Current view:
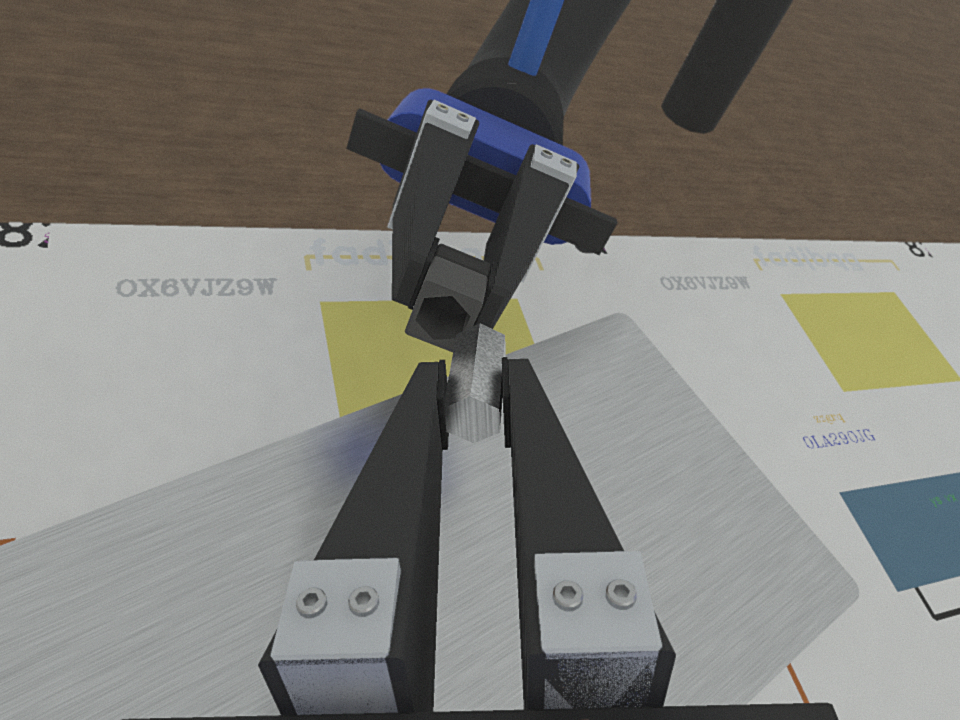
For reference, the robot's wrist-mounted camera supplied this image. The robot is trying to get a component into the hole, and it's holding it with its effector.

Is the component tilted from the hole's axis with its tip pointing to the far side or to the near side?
Near side
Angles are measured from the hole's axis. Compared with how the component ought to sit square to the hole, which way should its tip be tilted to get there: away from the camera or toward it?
Away from the camera
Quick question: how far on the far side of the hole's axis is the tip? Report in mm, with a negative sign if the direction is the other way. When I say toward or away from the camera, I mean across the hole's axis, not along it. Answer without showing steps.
3.8
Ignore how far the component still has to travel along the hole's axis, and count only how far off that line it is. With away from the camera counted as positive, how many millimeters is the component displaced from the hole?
3.8 mm
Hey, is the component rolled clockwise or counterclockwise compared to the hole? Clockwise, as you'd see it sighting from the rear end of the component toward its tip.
Counterclockwise
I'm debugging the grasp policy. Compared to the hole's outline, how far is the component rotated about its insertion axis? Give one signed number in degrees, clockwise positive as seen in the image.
-24°
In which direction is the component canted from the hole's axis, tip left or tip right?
Left
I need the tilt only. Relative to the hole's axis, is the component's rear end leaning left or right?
Right
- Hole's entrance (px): x=442, y=318
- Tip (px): x=481, y=346
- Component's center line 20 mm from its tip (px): x=475, y=391
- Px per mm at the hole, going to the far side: 3.0
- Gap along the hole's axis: 3.2 mm
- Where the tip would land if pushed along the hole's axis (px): x=482, y=339
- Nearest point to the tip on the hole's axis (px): x=440, y=324
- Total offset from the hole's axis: 13.1 mm
